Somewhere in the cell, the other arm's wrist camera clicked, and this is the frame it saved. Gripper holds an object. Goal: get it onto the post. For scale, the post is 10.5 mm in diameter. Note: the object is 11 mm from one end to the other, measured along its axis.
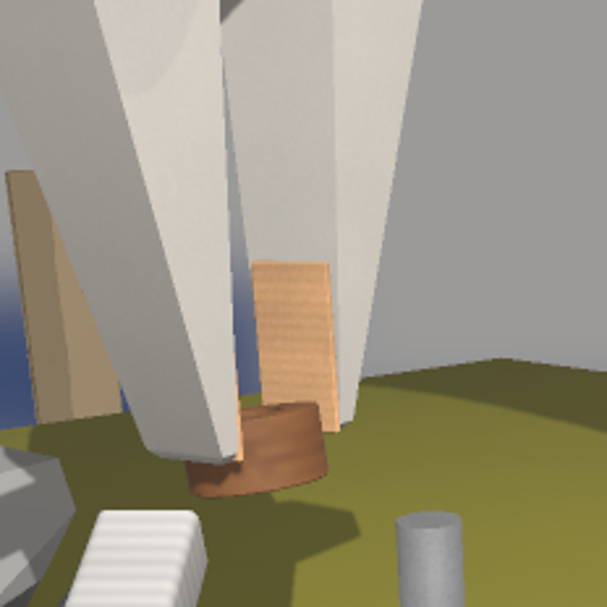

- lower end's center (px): [260, 483]
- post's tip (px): [428, 519]
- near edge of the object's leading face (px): [255, 494]
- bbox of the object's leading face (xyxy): [190, 468, 328, 498]
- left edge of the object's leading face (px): [190, 493]
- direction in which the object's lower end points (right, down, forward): [0.13, 0.97, 0.19]
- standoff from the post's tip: 7 mm
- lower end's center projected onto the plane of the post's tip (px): [264, 528]
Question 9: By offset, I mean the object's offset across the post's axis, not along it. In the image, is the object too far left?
Yes
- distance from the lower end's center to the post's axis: 26 mm
